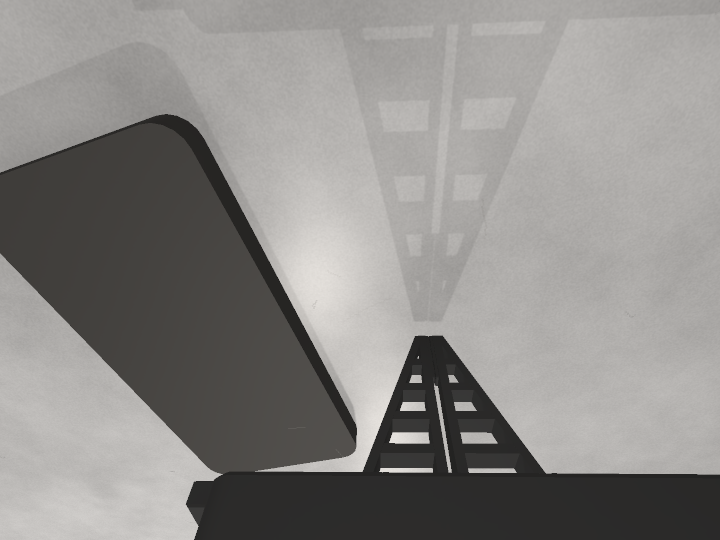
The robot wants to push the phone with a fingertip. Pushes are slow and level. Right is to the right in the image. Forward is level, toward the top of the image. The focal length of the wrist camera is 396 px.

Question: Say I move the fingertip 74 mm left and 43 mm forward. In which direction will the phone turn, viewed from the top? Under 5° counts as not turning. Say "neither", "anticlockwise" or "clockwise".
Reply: anticlockwise

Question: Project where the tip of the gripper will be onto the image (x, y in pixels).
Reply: (195, 231)

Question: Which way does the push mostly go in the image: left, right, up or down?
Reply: left

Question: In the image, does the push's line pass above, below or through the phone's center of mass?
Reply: Above it

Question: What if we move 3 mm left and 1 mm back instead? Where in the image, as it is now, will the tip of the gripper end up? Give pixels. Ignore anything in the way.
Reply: (418, 342)
